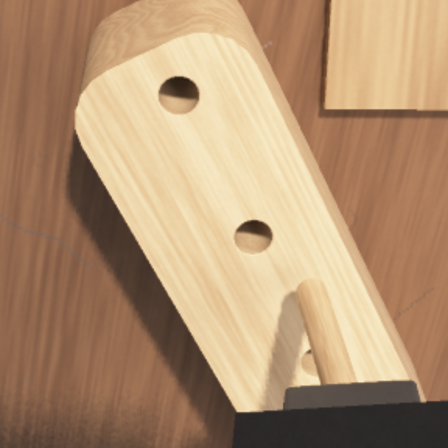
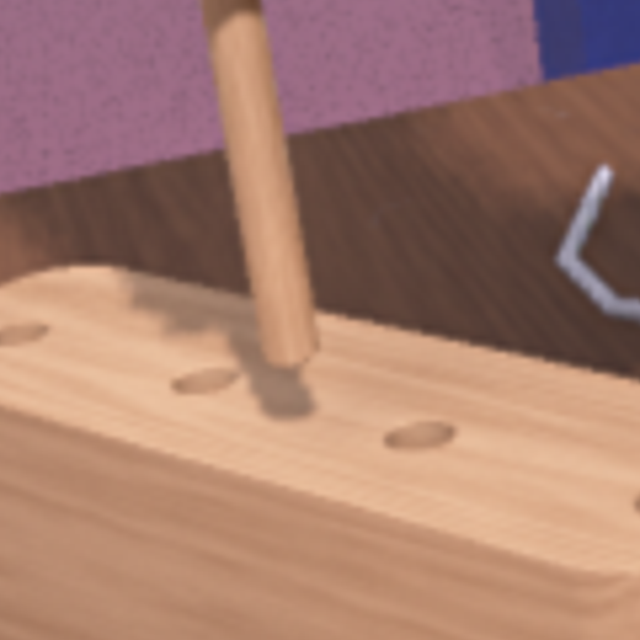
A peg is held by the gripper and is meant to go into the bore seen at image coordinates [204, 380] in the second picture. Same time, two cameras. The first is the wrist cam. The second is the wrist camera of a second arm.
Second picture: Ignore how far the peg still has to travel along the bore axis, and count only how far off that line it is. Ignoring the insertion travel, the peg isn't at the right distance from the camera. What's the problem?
It's too close to the camera.
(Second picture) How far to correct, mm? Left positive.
8.4 mm
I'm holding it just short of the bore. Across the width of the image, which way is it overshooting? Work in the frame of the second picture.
To the right.
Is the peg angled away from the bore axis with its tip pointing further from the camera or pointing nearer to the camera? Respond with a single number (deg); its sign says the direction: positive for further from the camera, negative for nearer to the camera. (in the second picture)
3
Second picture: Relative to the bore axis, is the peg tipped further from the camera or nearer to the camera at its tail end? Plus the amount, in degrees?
Nearer, 3 degrees
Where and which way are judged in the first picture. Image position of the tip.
(310, 291)
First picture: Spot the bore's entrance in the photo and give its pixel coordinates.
(319, 362)
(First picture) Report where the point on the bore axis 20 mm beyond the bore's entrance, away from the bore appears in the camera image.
(335, 433)
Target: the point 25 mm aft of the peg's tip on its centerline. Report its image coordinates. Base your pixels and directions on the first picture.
(336, 374)
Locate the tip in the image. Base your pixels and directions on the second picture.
(292, 355)
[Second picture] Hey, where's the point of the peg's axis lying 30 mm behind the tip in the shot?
(236, 32)
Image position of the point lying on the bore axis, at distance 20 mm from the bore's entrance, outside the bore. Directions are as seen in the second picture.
(167, 184)
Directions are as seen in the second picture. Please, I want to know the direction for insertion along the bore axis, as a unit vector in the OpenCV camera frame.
[0.14, 0.90, 0.42]
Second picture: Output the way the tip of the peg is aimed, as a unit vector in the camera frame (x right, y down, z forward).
[0.13, 0.87, 0.47]
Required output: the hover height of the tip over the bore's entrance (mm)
8.4 mm
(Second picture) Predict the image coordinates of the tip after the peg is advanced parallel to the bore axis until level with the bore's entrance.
(306, 440)
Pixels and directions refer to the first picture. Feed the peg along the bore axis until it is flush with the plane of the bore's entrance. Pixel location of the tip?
(304, 266)
